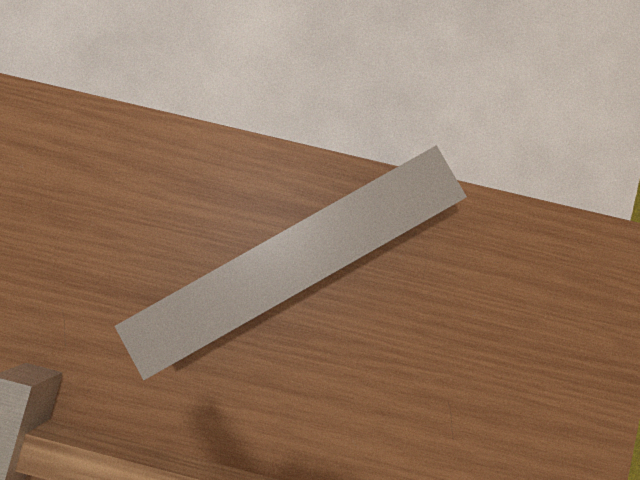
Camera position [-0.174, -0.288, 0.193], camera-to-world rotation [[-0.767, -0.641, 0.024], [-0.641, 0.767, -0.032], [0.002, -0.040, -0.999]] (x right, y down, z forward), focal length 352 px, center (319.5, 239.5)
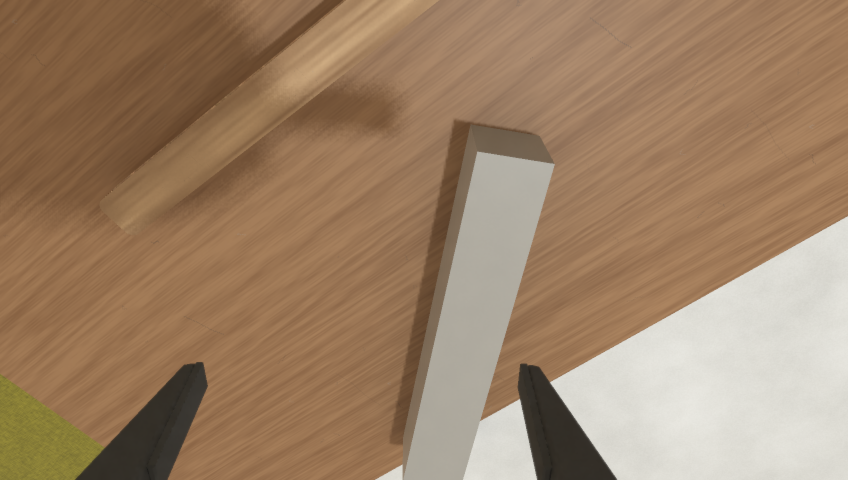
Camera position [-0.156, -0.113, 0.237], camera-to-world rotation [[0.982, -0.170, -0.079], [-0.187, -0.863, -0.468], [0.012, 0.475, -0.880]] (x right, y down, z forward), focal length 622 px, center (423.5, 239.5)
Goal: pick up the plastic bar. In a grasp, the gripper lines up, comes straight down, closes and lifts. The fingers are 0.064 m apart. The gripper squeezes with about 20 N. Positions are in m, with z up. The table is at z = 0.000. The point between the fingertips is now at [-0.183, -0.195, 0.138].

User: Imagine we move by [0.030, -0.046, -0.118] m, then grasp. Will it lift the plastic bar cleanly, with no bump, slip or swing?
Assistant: Yes

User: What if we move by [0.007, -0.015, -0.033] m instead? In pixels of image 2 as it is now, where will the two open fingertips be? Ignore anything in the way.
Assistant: [289, 331] and [533, 332]

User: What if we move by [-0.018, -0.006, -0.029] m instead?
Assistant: [179, 327] and [433, 329]

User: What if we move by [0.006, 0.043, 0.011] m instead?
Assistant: [126, 204] and [534, 208]

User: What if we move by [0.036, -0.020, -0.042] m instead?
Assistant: [402, 306] and [633, 307]

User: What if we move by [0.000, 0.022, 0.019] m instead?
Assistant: [124, 349] and [520, 351]

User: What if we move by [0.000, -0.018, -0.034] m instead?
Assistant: [267, 339] and [507, 340]

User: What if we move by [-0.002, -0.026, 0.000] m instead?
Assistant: [237, 462] and [522, 462]
